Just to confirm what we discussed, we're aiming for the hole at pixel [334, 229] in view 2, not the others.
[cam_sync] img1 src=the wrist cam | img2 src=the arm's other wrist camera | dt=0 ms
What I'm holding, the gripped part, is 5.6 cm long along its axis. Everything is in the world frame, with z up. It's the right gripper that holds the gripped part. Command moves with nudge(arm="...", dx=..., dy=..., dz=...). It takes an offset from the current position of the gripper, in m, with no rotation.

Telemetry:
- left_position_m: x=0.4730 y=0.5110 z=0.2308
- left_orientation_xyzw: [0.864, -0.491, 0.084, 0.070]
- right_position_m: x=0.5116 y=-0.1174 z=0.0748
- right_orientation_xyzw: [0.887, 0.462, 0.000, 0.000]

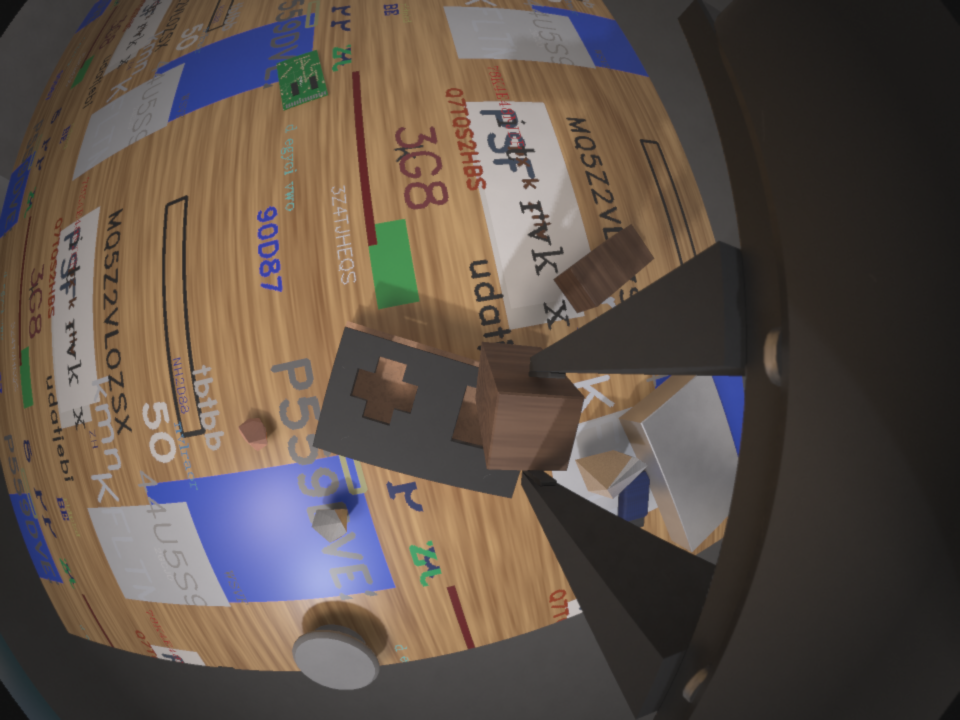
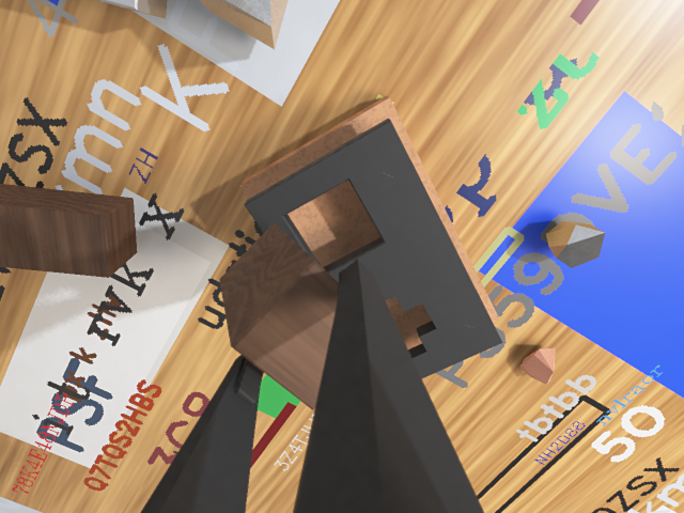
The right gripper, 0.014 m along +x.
nudge(arm="right", dx=0.0140, dy=0.0000, dz=0.0000)
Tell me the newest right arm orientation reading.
[0.887, 0.462, 0.000, 0.000]
